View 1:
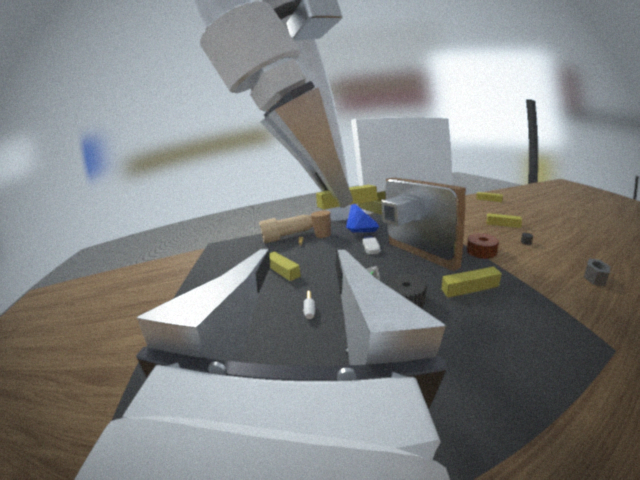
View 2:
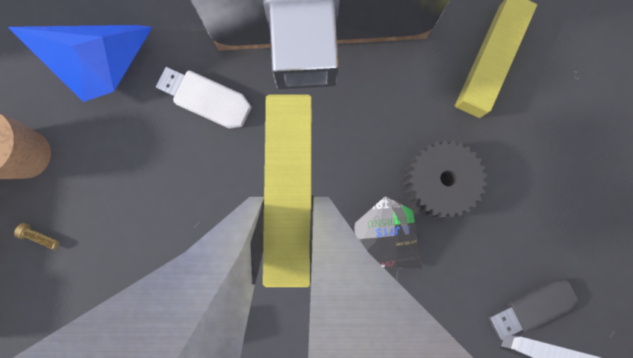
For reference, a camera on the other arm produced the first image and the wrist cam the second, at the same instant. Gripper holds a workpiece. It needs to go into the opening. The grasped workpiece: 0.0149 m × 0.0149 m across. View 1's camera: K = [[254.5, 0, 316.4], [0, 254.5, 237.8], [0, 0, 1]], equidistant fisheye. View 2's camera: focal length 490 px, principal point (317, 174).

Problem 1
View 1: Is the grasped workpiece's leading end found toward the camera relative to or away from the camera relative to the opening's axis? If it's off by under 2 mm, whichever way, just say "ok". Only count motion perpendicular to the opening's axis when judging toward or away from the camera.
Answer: toward
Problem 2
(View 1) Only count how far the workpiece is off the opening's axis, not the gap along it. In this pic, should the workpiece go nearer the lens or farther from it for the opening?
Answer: Farther
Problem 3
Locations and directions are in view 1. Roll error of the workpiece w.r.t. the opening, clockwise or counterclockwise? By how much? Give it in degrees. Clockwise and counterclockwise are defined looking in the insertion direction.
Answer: 0 degrees
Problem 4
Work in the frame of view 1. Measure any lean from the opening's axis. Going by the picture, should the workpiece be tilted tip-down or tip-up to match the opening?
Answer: tip-up
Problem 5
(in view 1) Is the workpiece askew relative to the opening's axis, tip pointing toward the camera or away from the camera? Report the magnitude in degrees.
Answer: toward, 2 degrees
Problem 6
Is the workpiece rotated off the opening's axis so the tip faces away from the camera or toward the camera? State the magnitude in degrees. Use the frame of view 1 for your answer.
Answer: toward, 2 degrees
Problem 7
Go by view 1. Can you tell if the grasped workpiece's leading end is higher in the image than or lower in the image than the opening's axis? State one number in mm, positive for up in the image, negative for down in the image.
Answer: 26.5
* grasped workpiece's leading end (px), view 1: (373, 192)
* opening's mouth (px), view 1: (389, 213)
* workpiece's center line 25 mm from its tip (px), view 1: (353, 195)
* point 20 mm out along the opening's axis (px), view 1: (375, 217)
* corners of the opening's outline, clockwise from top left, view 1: (383, 204), (394, 207), (394, 222), (384, 219)
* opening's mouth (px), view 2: (306, 79)
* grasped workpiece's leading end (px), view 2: (289, 100)
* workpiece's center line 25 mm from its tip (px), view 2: (289, 172)
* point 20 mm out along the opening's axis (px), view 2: (308, 128)
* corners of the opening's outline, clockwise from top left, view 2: (283, 73), (327, 71), (326, 84), (286, 86)
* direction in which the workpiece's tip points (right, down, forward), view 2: [0.00, -0.99, 0.16]
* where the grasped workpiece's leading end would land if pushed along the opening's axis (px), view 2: (287, 57)
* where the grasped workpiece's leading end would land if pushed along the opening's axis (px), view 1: (384, 189)
